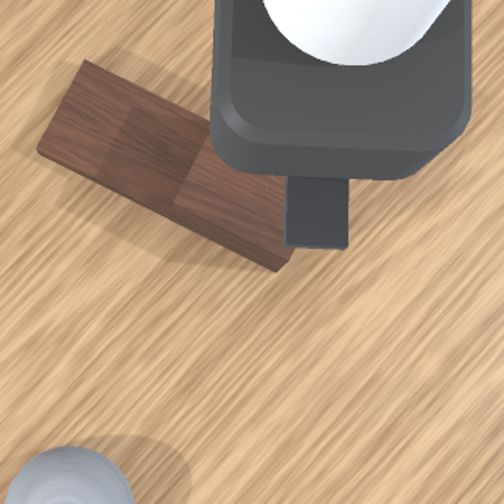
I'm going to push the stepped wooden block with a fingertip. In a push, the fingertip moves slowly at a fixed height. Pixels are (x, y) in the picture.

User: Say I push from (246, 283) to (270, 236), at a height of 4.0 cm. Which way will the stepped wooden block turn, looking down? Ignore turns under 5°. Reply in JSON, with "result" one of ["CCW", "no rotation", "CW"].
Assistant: {"result": "CCW"}
